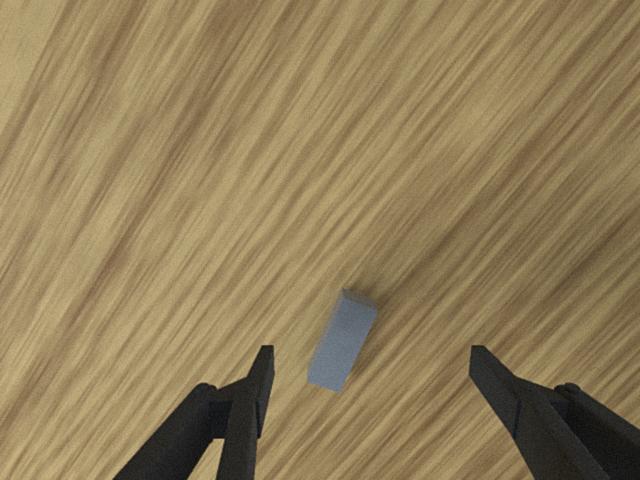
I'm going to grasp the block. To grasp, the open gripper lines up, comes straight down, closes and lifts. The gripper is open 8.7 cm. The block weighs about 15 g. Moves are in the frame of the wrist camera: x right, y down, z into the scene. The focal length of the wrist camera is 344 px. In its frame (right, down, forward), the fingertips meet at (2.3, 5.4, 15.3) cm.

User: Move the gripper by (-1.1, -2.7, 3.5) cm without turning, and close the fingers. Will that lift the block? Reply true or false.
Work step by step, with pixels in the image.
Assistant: Open fingertips: (262, 288) and (421, 287)
Their height above the table: 0.9 cm
Way in: clear.
The fingers overlap it by 0.7 cm from their tips.
They only catch its edge, so the first finger pushes it aside.
Answer: false
